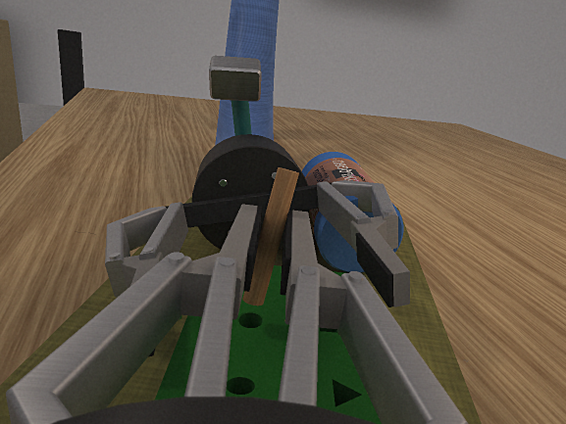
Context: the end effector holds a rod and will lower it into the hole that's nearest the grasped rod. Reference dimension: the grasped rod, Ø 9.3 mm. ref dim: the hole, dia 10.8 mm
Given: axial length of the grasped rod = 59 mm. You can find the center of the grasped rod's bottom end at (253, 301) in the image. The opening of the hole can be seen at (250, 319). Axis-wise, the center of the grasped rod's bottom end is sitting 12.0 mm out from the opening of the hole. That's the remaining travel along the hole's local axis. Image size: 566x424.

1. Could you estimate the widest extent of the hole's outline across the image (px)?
24 px
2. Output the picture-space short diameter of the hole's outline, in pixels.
15 px
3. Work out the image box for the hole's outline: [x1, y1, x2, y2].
[238, 312, 262, 327]
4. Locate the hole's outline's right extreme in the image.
(262, 320)
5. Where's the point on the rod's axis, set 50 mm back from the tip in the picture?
(282, 191)
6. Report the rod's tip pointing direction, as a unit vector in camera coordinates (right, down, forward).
[-0.27, 0.96, 0.09]
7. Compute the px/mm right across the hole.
2.2
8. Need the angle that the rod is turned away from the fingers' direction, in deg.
105 deg
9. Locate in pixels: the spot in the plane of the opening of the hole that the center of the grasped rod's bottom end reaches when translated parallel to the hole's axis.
(250, 323)
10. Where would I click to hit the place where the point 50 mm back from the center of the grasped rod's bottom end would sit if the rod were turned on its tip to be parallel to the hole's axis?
(264, 195)
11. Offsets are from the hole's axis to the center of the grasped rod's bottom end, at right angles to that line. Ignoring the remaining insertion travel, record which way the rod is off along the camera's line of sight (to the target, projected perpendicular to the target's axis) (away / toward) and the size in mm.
Toward, 2.5 mm
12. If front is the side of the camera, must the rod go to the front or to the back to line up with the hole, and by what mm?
To the back, 2.5 mm.
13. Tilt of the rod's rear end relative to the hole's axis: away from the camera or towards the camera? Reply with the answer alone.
Away
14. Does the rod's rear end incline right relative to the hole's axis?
Yes
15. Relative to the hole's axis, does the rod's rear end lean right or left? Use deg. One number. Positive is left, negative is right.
-8
